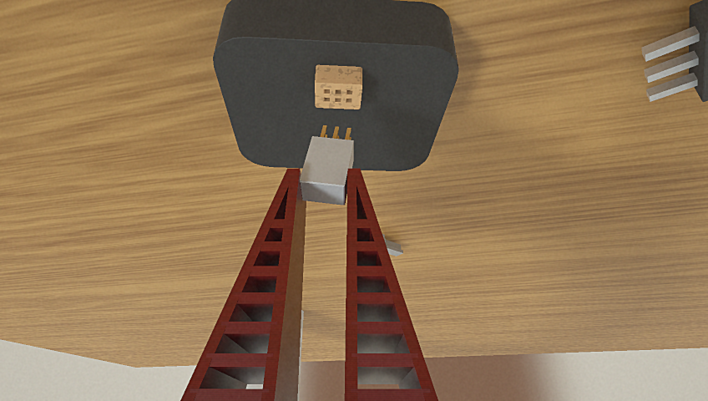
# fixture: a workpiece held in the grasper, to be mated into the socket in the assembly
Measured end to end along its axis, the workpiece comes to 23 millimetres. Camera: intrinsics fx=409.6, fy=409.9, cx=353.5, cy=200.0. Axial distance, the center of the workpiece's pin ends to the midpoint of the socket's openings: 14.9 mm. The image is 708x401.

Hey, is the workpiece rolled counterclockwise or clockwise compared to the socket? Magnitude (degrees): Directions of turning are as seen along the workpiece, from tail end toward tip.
counterclockwise, 3°

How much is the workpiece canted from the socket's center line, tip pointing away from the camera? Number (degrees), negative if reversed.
8

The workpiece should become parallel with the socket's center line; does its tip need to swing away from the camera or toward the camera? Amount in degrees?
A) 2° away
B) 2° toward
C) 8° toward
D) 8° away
C

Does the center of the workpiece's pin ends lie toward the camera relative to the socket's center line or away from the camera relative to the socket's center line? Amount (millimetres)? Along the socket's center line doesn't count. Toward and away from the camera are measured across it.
toward, 1 mm

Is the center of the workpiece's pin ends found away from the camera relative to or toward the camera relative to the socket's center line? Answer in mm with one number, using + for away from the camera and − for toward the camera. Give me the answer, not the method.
-1

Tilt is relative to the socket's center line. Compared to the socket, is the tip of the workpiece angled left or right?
Right.

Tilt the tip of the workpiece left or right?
Left
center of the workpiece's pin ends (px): (337, 132)
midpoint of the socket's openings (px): (338, 96)
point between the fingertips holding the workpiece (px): (325, 185)
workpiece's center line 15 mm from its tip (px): (328, 170)
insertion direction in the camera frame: [0.00, -0.87, 0.50]
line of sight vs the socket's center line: 46°
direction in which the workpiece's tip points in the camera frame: [0.14, -0.78, 0.62]
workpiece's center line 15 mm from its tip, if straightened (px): (336, 175)
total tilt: 12°
